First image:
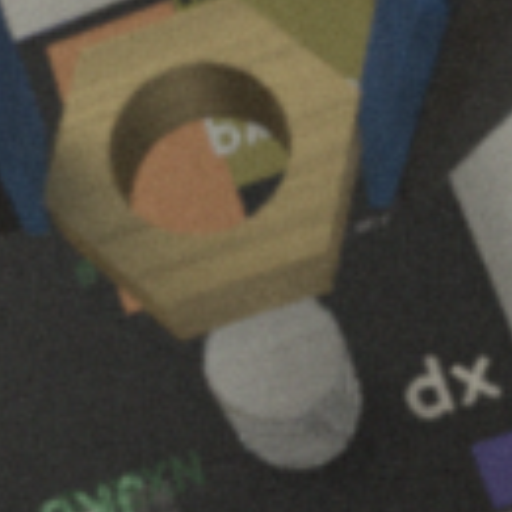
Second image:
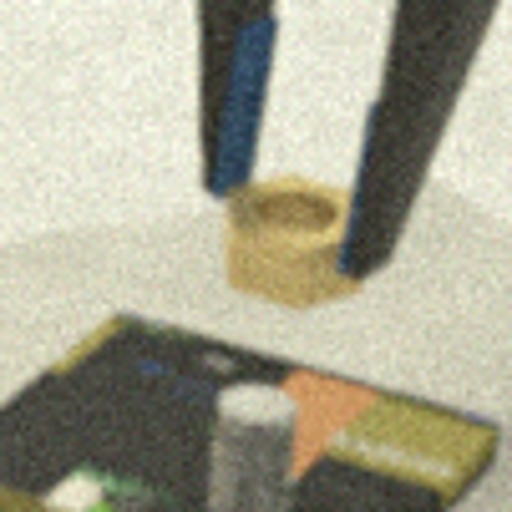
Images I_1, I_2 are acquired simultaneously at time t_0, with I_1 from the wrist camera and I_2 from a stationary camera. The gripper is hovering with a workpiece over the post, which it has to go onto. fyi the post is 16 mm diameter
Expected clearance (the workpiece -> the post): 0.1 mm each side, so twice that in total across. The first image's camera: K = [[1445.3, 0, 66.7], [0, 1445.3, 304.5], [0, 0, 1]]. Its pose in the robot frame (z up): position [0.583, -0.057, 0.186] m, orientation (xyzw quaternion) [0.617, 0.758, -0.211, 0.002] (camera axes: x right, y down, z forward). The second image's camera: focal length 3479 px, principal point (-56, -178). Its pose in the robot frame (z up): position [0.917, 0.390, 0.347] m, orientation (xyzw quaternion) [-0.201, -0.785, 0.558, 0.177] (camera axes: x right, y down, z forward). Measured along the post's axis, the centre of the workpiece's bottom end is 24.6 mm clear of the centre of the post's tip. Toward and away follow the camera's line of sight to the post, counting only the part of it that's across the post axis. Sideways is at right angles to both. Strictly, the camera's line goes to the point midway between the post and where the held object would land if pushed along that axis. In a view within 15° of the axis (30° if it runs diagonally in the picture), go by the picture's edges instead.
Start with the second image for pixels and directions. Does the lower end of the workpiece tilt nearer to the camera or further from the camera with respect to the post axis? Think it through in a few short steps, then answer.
If it were straight, the workpiece would be seen about 65° from end-on
It's seen about 59° from end-on
Its top leans 65 - 59 = 6° nearer to the camera, so its lower end points further from the camera
=> further

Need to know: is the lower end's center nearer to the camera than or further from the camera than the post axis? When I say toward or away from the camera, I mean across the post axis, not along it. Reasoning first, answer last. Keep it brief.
The second image: lower end at (290, 271), post at (258, 403)
The first image: lower end at (214, 196), post at (272, 353)
Let g be the gap along the axis, d the offset away from the second image's camera, and s the offset to the right in the second image
s ≈ 3.8 mm
In the second image it looks 25.6 mm out along the axis: 0.89 g + 0.46 d = 25.6
In the first image it looks 16.2 mm out along the axis: 0.32 g + 0.91 d + 0.26 s = 16.2
Solving: g = 24.6 mm, d = 8.1 mm
=> further

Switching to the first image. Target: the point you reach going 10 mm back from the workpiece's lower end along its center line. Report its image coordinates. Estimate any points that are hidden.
(203, 160)

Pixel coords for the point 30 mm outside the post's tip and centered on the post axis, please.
(228, 259)

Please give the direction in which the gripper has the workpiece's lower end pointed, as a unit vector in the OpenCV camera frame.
[0.20, 0.25, 0.95]

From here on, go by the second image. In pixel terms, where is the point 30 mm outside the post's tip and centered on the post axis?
(271, 262)

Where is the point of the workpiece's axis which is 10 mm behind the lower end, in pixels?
(295, 226)

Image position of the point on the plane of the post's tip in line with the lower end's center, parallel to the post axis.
(280, 386)

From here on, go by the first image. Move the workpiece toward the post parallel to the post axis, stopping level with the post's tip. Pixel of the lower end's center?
(252, 280)
